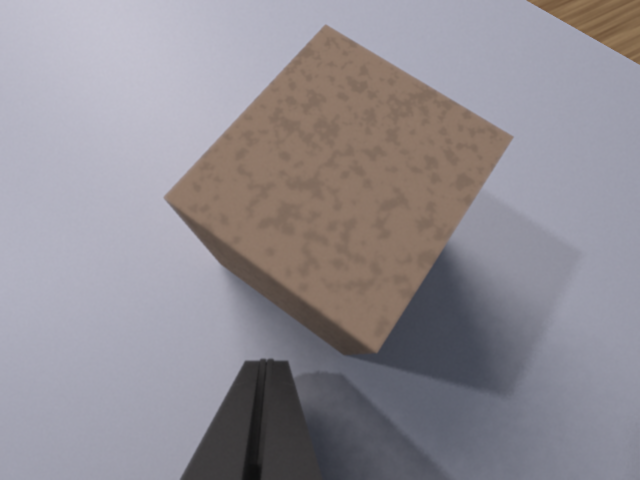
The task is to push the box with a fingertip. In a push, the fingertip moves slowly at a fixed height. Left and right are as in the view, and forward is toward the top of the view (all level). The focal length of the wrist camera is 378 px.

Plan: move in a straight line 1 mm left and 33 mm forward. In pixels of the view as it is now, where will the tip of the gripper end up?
(269, 266)

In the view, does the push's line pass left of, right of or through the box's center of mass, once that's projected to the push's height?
Left of it

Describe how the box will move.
It slides, and turns clockwise by about 15° (seen from above).

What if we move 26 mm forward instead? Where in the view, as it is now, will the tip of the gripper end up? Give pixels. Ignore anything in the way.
(271, 289)
